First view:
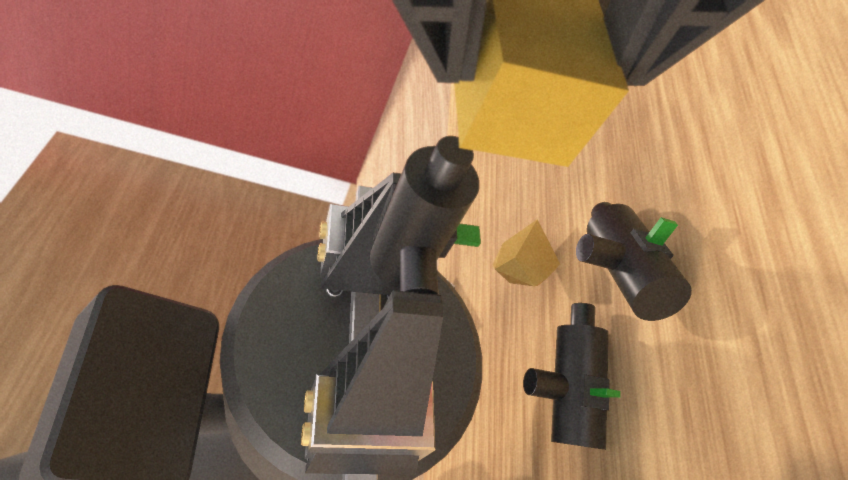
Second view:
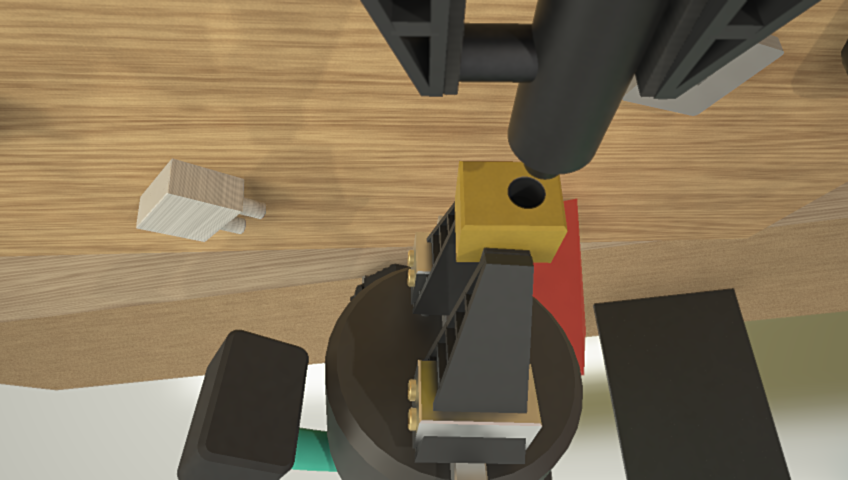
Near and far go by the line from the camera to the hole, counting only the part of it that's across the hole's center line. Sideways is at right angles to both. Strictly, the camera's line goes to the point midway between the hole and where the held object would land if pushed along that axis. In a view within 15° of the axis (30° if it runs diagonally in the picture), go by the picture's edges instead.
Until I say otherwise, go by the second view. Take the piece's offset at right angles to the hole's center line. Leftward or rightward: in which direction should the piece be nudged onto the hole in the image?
Leftward
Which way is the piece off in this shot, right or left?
It's off to the right.
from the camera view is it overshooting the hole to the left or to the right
to the right
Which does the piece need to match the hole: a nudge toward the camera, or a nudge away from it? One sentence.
It needs a nudge away from the camera.
